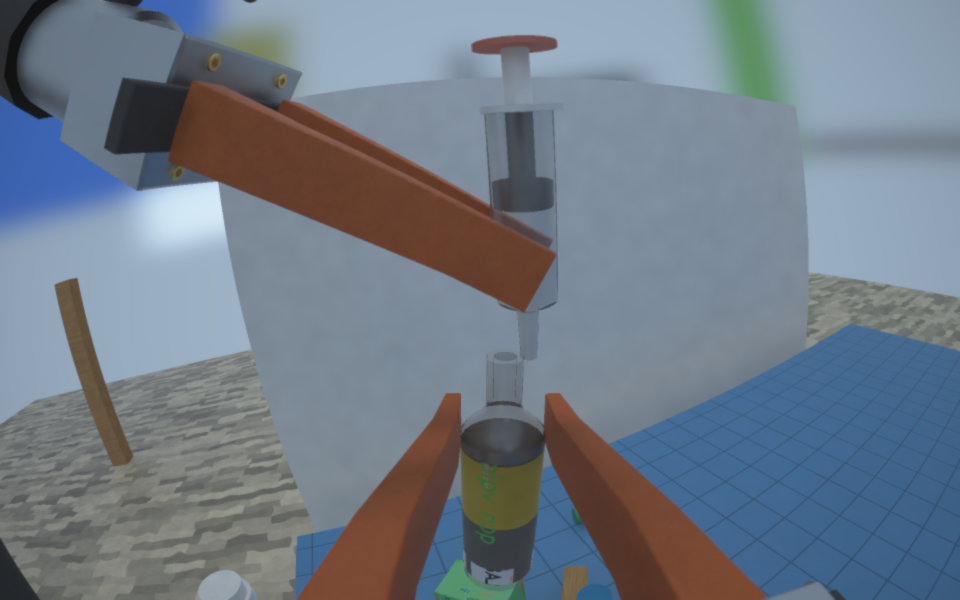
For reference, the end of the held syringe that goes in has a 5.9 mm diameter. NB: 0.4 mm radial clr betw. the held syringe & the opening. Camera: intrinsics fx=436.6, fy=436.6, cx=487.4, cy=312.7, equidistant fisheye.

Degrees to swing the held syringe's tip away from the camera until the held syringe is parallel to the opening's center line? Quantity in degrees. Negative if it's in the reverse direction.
-8
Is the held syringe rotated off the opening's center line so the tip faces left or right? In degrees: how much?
Right, 4°
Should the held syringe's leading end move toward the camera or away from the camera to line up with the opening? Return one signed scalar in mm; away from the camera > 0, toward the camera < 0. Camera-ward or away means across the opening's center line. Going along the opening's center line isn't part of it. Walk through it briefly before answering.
Tip at [529, 355], opening at [505, 356]
Gap along the axis ≈ 1.9 mm
Pushed straight in, it lands at [528, 362]
Its miss has a component of 5.0 px toward the camera
Scale that way ≈ 1.43 px/mm
Offset = 5.0 / 1.43 = 3.5 mm
Answer: +3.5
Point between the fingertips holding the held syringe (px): [539, 271]
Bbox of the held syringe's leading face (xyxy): [520, 351, 537, 360]
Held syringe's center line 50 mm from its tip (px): [522, 171]
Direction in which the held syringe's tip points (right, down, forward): [0.07, 0.90, 0.44]
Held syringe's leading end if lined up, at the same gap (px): [505, 350]
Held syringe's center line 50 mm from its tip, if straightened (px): [536, 169]
